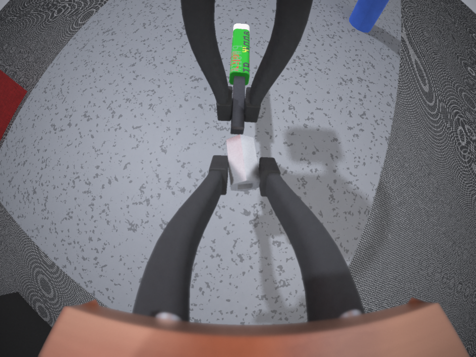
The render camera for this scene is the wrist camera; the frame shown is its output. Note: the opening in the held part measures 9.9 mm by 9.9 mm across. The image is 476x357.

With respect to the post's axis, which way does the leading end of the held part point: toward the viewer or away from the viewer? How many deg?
0.9 degrees toward
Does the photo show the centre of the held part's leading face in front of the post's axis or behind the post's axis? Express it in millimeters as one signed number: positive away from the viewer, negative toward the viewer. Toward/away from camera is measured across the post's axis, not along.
-2
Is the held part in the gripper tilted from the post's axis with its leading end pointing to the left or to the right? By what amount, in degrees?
8.1 degrees left
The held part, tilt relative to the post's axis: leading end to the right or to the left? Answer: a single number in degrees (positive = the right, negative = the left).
-8.1
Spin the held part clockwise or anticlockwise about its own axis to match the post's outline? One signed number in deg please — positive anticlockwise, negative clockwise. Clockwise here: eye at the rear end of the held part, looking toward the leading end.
-2.7
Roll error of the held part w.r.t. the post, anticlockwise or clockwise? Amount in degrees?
2.7 degrees anticlockwise
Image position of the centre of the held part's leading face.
[239, 142]
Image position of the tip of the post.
[237, 131]
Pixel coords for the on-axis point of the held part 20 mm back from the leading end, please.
[243, 168]
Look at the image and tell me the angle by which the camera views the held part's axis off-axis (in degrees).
60.4
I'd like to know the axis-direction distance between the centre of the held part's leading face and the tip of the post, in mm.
10
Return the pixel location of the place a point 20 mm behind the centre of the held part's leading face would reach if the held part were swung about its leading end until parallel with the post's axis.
[238, 168]
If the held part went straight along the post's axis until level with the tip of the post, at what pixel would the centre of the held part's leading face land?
[239, 130]
